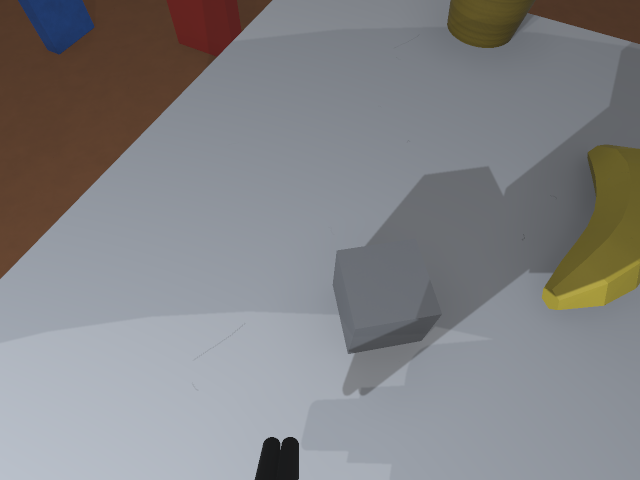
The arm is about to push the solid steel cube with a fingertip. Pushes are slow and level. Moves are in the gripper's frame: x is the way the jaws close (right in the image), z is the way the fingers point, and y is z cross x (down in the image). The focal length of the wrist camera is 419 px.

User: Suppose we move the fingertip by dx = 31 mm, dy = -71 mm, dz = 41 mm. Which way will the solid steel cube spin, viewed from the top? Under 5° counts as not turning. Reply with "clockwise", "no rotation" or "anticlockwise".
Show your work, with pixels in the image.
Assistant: The push goes from (281, 459) to (356, 257).
In the image, it goes mostly up.
The center of mass is at (381, 297). Projected to the push's height, it's at (383, 291).
The push's line passes left of the center of mass.
Pushing up, left of the center of mass, turns it clockwise.
Answer: clockwise
